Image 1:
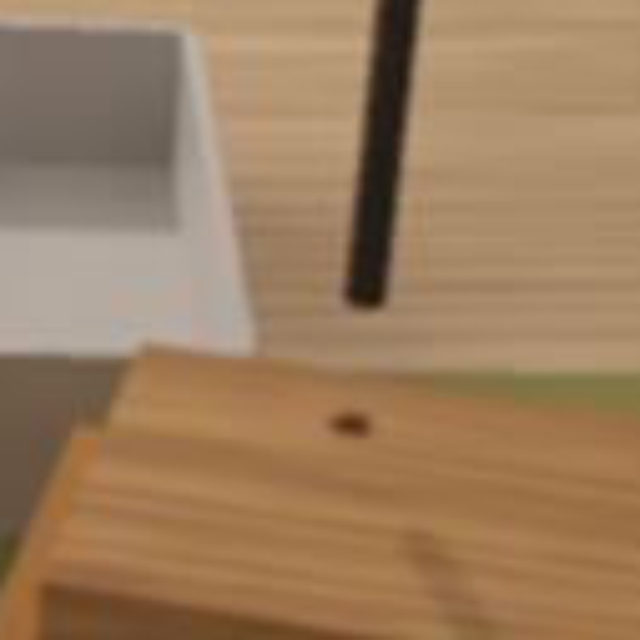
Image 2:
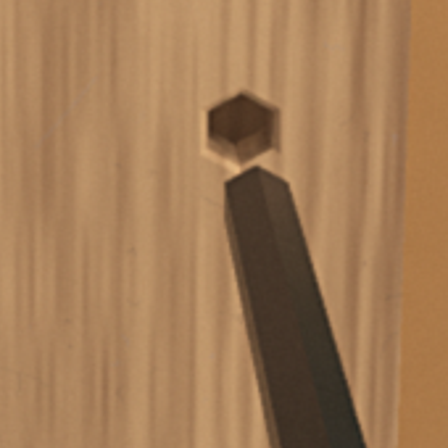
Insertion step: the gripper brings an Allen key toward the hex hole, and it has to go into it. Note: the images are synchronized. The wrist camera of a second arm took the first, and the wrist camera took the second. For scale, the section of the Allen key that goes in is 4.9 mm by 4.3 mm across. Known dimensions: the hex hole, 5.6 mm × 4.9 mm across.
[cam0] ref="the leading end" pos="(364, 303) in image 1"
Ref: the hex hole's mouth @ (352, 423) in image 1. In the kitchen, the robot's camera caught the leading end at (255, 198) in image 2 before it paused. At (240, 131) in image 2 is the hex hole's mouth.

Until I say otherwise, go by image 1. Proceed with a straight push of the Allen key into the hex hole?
Yes. It's lined up and straight, so push it straight in.
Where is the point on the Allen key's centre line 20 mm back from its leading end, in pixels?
(383, 138)
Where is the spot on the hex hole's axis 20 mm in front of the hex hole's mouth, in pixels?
(370, 267)
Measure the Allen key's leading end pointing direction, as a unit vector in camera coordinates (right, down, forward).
[-0.05, 0.89, 0.44]
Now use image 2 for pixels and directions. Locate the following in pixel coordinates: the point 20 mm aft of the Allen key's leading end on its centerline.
(283, 309)
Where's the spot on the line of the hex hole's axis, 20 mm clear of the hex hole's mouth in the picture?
(262, 223)
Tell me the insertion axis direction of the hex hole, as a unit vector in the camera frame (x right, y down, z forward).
[0.00, -0.21, 0.98]
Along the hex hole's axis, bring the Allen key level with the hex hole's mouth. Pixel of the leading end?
(239, 128)
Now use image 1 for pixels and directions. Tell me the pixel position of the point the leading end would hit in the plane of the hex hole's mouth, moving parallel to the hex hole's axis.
(350, 423)
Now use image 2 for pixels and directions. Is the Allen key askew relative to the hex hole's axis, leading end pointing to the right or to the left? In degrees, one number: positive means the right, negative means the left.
0
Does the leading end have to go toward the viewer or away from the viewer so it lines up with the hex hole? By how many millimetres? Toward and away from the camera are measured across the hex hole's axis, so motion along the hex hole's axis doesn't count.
0 mm
